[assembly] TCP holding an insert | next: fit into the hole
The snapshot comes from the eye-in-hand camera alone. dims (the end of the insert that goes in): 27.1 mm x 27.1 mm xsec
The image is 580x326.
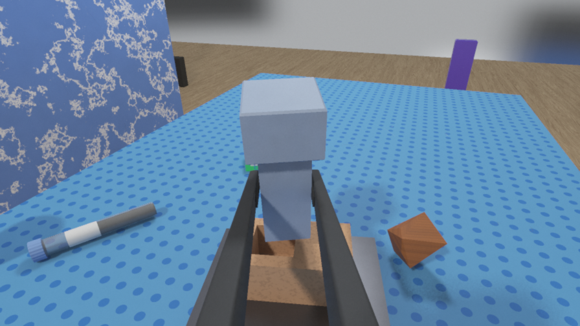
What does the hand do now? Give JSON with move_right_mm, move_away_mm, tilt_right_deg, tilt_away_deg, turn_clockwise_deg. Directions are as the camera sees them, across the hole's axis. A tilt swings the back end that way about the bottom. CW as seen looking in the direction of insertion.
{"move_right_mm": -8.3, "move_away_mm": 1.3, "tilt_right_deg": 1, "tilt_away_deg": 7, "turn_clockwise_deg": 10}
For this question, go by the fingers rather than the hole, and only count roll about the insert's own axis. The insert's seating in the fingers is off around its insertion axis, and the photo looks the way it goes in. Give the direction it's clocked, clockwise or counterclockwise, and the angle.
counterclockwise, 3°
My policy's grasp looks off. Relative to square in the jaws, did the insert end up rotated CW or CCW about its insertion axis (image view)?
CCW
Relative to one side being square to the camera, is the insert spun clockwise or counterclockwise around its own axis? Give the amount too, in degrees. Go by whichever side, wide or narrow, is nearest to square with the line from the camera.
2° counterclockwise
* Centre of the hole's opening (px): (273, 239)
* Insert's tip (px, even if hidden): (286, 224)
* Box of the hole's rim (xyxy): [248, 224, 297, 257]
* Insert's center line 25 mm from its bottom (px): (285, 195)
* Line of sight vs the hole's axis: 48°
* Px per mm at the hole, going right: 1.5
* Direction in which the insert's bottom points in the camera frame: [0.02, 0.81, 0.59]
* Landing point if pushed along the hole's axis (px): (286, 240)
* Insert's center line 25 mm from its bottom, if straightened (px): (285, 191)
